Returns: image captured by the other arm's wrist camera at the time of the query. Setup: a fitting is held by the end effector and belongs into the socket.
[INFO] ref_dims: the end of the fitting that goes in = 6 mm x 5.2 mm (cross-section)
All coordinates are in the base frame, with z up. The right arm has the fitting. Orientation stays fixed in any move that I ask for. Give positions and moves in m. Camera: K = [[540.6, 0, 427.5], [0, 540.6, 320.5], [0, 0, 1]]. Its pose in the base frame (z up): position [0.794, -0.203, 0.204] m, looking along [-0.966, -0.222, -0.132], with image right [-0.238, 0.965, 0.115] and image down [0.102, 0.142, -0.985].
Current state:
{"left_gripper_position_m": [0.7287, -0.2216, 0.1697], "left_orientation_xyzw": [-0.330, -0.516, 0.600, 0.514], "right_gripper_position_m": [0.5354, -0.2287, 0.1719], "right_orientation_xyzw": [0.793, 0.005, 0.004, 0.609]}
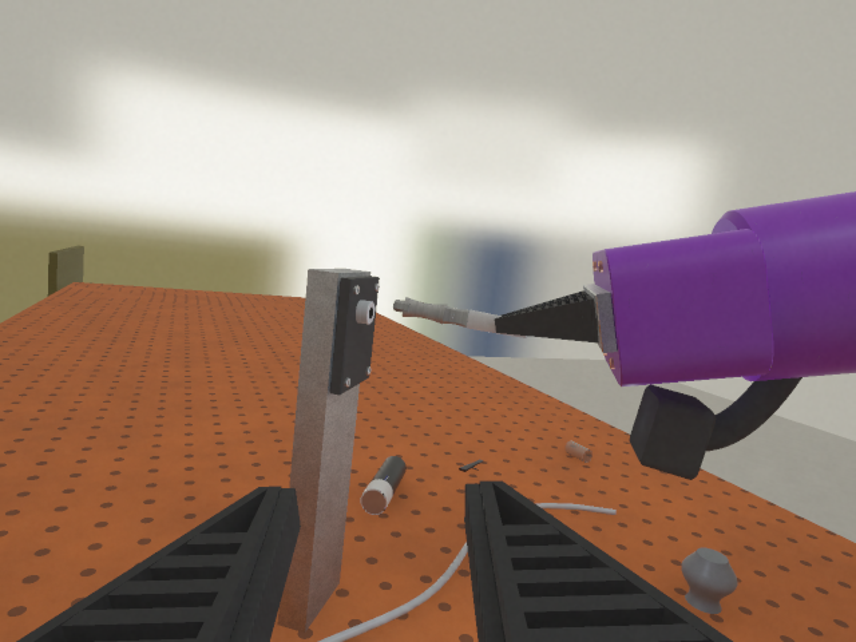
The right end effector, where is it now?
[0.5354, -0.2287, 0.1719]
